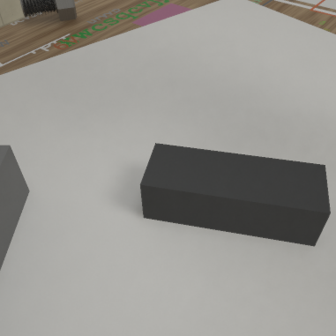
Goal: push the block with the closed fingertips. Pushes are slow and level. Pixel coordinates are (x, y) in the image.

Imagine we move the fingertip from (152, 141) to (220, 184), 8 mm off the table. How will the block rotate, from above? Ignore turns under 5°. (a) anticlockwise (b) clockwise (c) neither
a
